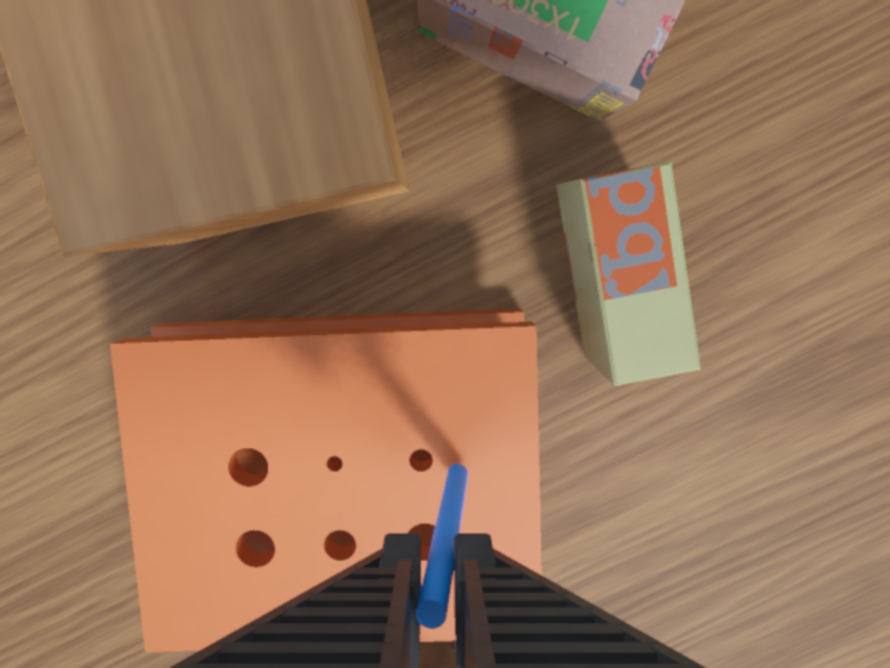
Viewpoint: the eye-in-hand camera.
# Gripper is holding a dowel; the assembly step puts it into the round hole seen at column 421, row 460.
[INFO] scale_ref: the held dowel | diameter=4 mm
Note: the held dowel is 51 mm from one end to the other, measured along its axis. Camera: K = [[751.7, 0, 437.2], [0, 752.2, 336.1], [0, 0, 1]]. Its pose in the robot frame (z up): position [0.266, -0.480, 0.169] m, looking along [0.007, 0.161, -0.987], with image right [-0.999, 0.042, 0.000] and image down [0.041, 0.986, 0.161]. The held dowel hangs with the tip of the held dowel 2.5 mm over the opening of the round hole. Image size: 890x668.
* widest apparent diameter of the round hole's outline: 24 px
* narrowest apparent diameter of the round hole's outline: 23 px
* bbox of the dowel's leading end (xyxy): [447, 463, 468, 483]
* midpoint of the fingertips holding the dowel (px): [437, 570]
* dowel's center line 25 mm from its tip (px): [447, 528]
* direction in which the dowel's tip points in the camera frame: [0.09, -0.18, 0.98]
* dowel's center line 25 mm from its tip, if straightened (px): [461, 526]
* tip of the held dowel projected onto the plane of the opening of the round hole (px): [457, 469]
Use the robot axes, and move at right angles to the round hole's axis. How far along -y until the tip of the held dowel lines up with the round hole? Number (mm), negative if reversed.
2.1
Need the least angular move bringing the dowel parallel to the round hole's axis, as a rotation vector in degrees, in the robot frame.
[1, -5, 0]
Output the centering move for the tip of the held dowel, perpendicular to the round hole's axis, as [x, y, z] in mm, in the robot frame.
[7.1, -2.1, 0.0]
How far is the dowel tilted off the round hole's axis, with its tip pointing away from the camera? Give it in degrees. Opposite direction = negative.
-0.9
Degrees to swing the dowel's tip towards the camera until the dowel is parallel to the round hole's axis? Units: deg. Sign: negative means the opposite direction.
-0.9
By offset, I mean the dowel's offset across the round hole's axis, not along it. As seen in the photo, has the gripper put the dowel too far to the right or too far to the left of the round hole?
It has put it too far to the right.
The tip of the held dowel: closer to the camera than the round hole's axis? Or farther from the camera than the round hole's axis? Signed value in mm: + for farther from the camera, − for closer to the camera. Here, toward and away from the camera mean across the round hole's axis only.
1.9
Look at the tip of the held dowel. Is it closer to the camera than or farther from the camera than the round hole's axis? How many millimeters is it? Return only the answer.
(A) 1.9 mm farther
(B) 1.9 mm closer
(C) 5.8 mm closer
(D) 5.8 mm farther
A
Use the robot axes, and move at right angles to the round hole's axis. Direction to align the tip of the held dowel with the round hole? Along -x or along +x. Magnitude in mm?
7.1 mm +x
